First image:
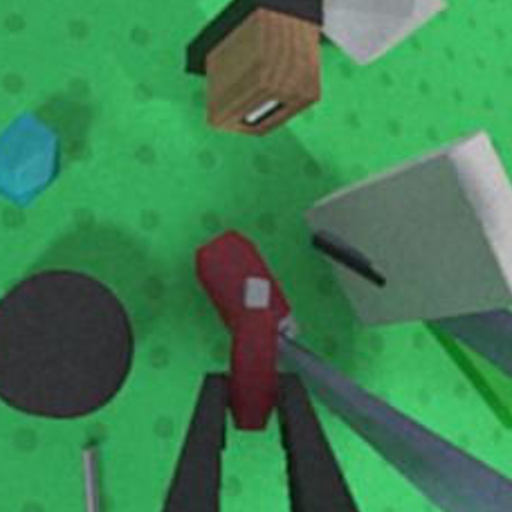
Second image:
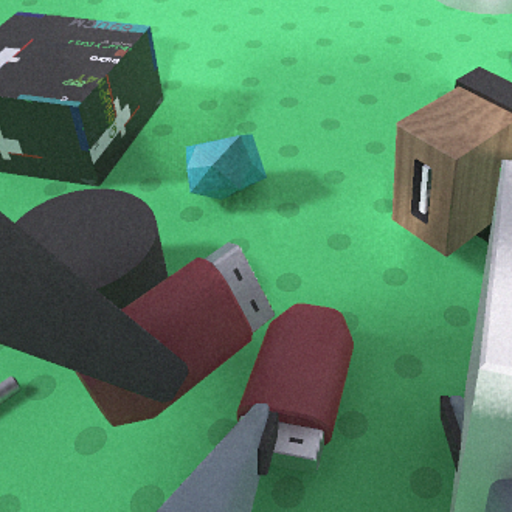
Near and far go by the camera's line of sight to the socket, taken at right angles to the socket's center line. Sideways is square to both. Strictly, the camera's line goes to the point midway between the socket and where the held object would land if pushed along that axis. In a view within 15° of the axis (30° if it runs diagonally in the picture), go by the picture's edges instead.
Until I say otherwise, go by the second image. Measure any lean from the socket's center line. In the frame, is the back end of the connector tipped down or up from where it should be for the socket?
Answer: down
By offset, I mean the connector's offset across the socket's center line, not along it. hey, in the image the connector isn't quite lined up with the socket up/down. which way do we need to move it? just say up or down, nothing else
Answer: down
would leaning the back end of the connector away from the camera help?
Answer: no
